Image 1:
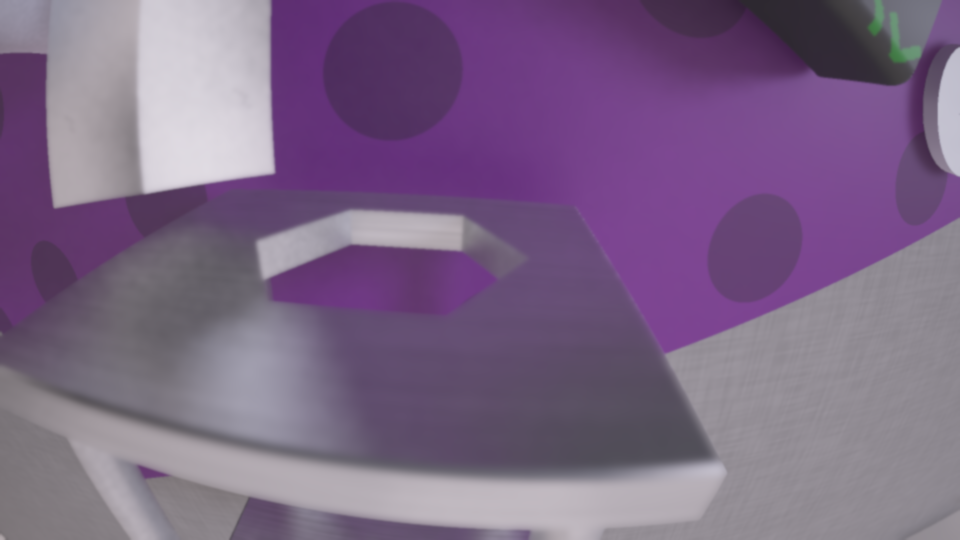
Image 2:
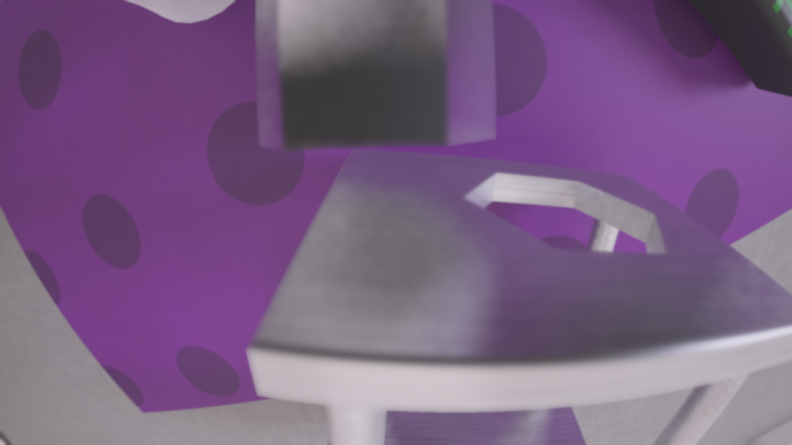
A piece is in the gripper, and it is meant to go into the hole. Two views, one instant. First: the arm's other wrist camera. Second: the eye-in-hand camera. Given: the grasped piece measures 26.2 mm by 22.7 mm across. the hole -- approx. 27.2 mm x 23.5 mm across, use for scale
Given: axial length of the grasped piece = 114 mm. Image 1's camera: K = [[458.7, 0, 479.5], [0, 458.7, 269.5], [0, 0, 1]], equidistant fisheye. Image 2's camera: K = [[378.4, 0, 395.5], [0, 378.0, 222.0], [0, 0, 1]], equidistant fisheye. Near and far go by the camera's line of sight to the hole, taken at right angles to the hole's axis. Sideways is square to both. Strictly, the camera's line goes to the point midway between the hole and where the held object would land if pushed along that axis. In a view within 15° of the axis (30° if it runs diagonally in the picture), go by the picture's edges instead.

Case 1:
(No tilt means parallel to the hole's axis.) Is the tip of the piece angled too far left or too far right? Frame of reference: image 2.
Too far right
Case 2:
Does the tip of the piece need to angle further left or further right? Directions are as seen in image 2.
Further left
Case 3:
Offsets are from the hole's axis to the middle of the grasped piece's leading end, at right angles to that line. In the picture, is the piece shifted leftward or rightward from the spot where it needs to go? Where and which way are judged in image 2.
It's shifted leftward.
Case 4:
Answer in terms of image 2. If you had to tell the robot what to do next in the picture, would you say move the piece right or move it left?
I'd say move it right.
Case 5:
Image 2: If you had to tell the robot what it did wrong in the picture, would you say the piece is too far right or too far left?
I'd say it's too far left.
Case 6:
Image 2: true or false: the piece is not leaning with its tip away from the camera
true
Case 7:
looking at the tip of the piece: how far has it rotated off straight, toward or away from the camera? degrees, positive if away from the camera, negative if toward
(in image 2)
-7.0°
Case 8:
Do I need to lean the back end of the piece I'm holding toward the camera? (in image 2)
Yes.
